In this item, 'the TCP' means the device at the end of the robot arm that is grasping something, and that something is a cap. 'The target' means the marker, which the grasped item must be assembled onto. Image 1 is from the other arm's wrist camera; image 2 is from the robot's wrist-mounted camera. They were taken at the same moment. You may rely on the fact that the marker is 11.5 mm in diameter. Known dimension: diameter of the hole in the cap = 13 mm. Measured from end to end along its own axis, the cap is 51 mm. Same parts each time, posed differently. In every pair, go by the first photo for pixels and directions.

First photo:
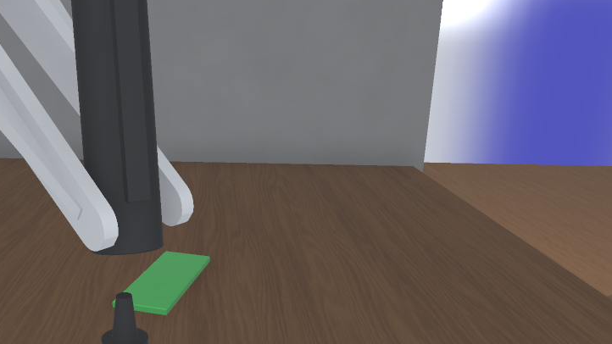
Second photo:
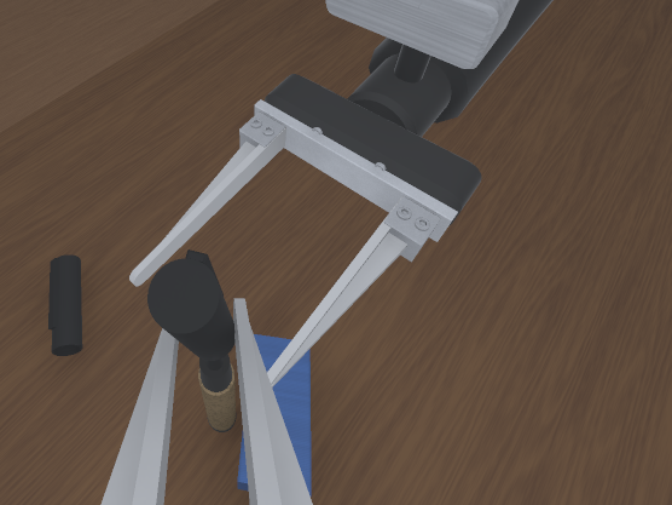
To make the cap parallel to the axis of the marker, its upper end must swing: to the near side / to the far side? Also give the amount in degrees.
near side, 11°

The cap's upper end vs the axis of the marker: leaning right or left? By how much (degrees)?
left, 3°
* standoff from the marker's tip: 11.2 mm

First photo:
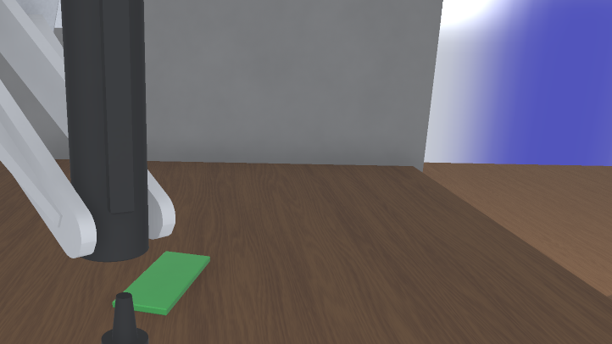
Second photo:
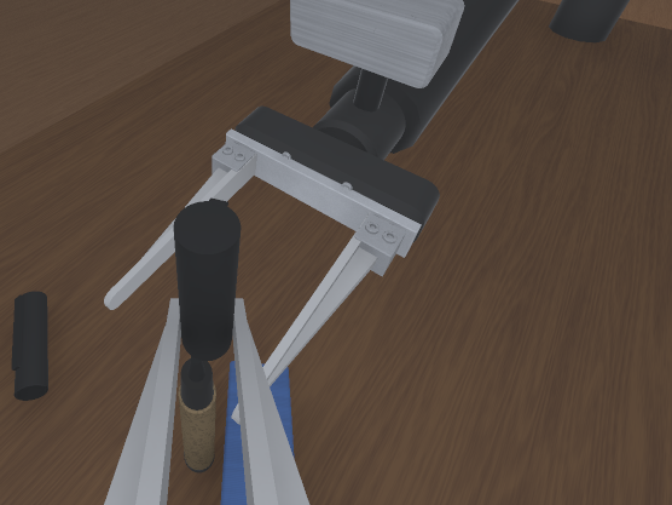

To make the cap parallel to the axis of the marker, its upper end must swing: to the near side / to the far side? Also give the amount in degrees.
near side, 1°

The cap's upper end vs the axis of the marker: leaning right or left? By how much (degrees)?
left, 1°
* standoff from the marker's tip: 11.7 mm

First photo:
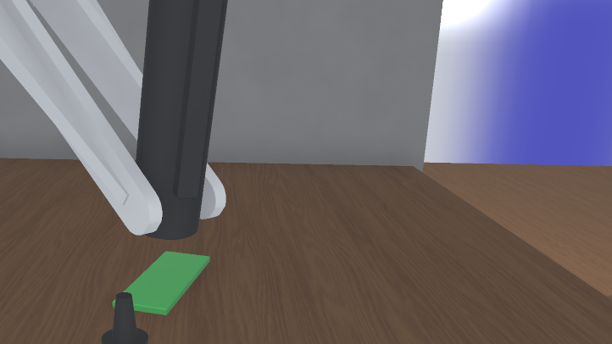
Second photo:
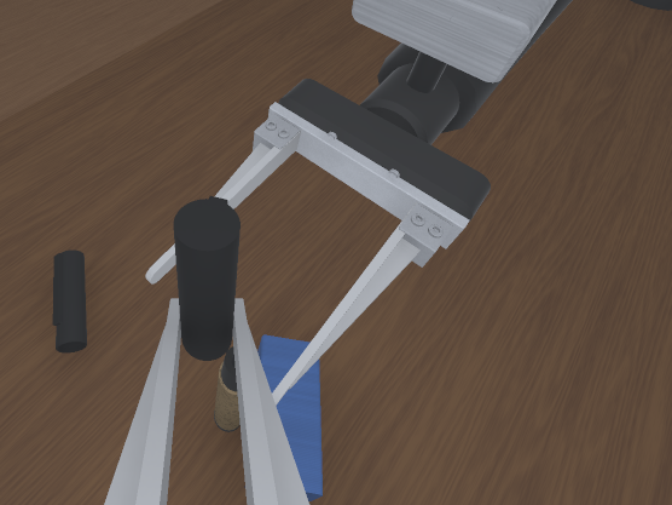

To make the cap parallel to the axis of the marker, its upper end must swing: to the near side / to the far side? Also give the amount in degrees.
far side, 6°

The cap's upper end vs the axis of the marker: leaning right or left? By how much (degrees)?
right, 5°
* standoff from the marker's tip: 13.5 mm
